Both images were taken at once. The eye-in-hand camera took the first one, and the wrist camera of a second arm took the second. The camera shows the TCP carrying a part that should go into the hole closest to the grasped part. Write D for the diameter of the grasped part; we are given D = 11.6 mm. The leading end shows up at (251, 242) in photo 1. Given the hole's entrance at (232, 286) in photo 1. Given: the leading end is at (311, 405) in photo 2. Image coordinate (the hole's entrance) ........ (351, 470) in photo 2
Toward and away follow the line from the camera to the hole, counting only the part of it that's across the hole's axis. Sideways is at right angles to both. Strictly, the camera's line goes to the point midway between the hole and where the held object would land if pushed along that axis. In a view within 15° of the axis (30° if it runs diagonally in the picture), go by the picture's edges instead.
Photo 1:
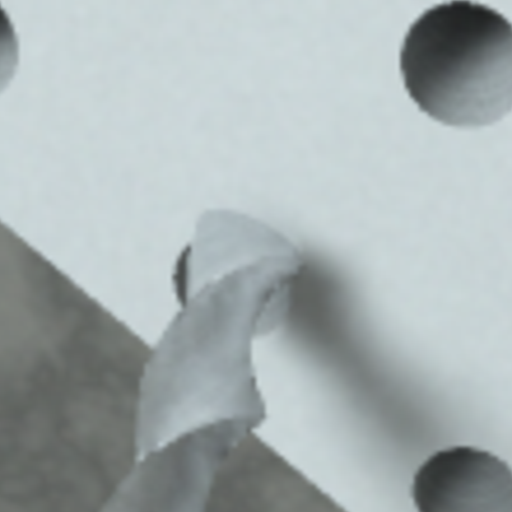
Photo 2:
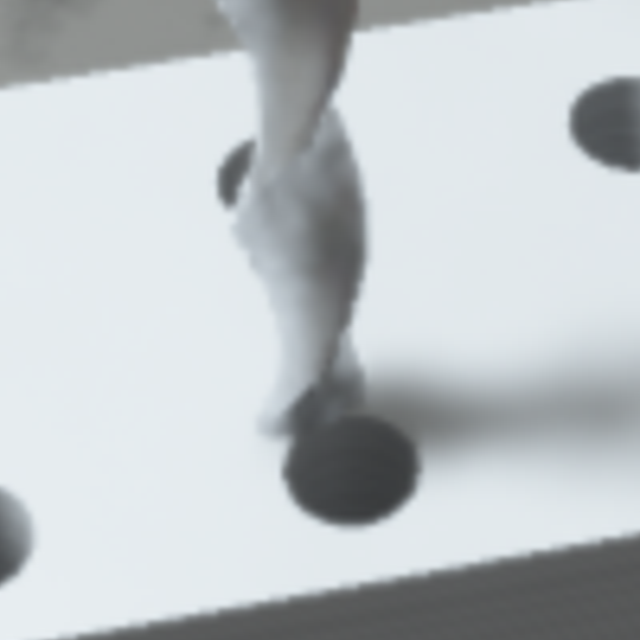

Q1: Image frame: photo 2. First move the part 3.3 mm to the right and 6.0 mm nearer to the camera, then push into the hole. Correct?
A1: Yes. It's already straight, so go ahead.
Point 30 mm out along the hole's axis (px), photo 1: (186, 437)
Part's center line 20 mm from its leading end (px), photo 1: (222, 338)
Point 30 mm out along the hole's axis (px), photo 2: (341, 255)
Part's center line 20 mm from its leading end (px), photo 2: (301, 263)
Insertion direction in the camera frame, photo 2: [0.00, 0.51, 0.86]
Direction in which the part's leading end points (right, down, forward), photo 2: [0.00, 0.51, 0.86]
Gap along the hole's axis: 2.1 mm
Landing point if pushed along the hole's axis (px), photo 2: (312, 419)
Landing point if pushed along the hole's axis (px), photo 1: (254, 233)
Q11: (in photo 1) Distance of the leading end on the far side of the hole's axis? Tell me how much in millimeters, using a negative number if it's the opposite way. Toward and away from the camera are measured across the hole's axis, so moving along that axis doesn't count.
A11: -6.8
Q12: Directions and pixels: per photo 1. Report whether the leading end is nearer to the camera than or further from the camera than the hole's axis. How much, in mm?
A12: 6.8 mm nearer
